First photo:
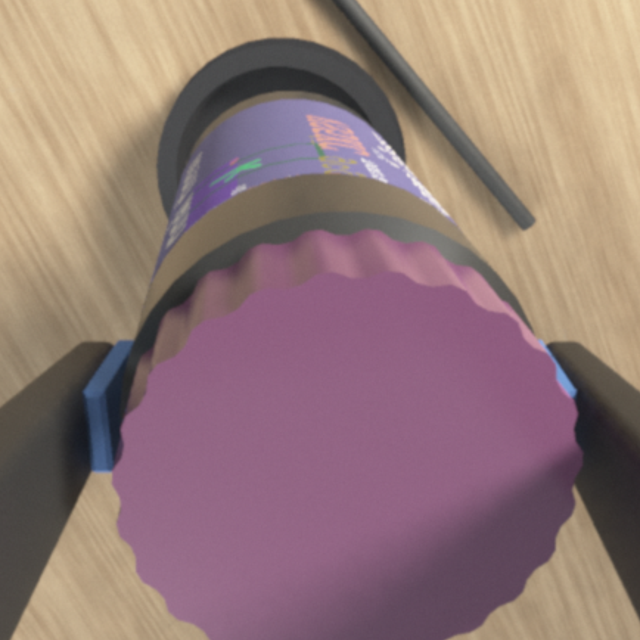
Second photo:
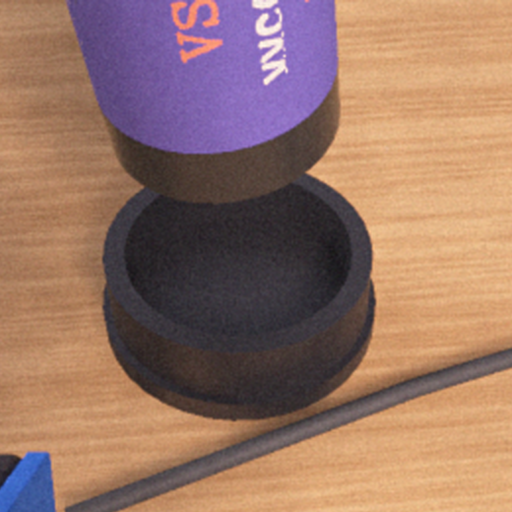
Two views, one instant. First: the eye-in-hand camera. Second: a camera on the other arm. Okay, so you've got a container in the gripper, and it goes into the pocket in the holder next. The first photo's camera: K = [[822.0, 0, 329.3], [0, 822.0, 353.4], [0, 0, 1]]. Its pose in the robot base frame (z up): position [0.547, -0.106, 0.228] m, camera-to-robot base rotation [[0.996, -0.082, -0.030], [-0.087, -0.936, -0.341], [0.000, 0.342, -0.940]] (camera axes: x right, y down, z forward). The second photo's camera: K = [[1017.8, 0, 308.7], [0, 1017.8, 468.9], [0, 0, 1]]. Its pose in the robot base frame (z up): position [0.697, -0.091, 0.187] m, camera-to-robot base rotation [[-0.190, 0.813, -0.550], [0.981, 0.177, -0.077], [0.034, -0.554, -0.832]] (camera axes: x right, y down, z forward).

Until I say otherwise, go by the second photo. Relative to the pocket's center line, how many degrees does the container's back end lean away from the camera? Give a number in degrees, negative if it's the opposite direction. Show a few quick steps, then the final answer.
If it were straight, the container would be seen about 52° from end-on
It's seen about 49° from end-on
Its back end leans 52 - 49 = 3° towards the camera, so its leading end points away from the camera
So: -3

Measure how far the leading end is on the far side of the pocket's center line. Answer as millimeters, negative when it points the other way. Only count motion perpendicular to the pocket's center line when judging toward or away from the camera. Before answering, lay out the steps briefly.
Leading end at (226, 125), pocket at (238, 249)
Gap along the axis ≈ 36.9 mm
Pushed straight in, it lands at (231, 261)
Its miss has a component of 12.2 px towards the camera
Scale that way ≈ 3.16 px/mm
Offset = 12.2 / 3.16 = 3.9 mm
So: -3.9

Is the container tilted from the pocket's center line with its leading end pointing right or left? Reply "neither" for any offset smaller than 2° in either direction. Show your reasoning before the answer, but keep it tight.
Leading end at (226, 125)
20 mm back along its center line: (210, 37)
If it were straight, that would be at (222, 32)
The difference has a component of 12.4 px left
At about 5.61 px/mm, that's 12.4 / 5.61 = 2.2 mm
Its back end leans asin(2.2 / 20) = 6° that way, so its leading end points right
So: Right

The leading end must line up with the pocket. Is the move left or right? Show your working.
Leading end at (226, 125), pocket at (238, 249)
Gap along the axis ≈ 36.9 mm
Pushed straight in, it lands at (231, 261)
Its miss has a component of 7.5 px left
Scale that way ≈ 4.42 px/mm
Offset = 7.5 / 4.42 = 1.7 mm
So: Right

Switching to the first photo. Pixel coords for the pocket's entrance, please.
(280, 176)

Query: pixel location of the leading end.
(290, 203)

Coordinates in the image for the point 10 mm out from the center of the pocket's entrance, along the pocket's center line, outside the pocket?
(277, 182)

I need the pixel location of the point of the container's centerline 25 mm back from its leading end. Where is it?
(298, 238)

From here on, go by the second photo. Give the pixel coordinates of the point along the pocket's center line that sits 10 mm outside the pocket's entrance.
(237, 216)

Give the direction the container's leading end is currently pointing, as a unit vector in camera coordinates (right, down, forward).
[0.07, 0.49, 0.87]

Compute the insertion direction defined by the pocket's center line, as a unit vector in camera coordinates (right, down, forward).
[-0.03, 0.55, 0.83]

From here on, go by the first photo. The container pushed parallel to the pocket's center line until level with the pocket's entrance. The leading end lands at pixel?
(297, 177)

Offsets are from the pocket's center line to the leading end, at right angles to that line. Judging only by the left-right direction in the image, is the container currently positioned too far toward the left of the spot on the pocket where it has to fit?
No

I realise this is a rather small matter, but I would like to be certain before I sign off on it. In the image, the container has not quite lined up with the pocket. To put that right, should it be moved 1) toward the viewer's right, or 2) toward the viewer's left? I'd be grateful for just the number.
2
